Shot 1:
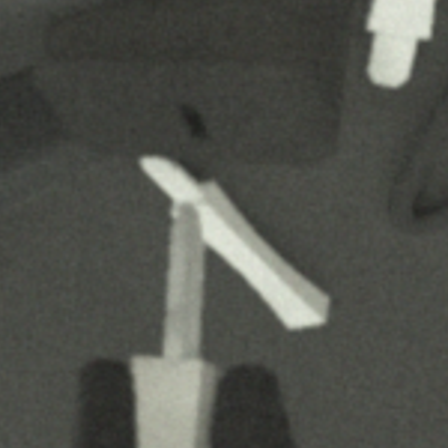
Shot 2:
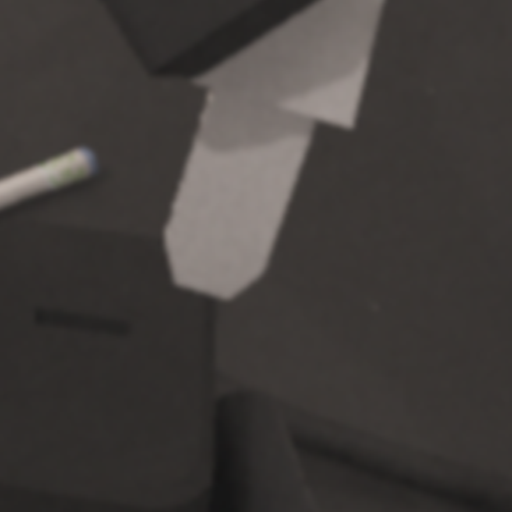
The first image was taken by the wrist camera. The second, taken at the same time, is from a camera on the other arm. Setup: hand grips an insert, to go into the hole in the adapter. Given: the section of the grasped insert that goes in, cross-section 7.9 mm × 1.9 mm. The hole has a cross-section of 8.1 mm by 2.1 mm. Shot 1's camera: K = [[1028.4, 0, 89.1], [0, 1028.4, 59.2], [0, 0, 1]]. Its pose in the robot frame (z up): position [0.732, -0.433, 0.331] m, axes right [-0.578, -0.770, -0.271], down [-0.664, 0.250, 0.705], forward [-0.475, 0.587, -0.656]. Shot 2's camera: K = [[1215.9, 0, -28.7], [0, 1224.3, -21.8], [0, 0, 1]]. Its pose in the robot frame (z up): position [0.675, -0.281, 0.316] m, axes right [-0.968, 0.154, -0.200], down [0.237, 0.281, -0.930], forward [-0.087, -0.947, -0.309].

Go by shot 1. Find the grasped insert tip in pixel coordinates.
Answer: (190, 206)
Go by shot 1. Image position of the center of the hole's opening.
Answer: (194, 122)
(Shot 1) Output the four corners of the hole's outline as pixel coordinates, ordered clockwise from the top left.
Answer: (176, 104), (194, 105), (211, 138), (193, 138)
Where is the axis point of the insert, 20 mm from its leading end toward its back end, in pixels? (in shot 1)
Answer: (180, 378)
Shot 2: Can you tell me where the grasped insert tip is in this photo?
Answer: (202, 287)
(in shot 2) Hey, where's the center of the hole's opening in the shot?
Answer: (81, 322)
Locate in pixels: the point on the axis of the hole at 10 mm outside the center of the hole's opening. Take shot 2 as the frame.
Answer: (88, 222)
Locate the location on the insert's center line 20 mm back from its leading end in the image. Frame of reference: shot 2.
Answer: (275, 66)
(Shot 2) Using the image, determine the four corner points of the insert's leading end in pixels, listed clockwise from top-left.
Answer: (176, 276), (228, 292), (228, 299), (175, 283)
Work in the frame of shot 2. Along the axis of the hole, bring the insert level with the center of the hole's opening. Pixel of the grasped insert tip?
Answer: (194, 352)
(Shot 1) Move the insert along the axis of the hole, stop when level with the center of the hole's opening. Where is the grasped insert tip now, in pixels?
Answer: (199, 159)
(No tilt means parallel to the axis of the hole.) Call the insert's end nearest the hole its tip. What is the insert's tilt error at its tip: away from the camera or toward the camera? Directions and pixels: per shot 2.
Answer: The tip is off by 4° toward the camera.
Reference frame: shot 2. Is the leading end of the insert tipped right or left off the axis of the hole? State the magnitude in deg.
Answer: left, 10°
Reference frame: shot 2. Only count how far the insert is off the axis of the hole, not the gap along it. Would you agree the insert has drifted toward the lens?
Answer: Yes
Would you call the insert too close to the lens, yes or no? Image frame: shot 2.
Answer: Yes
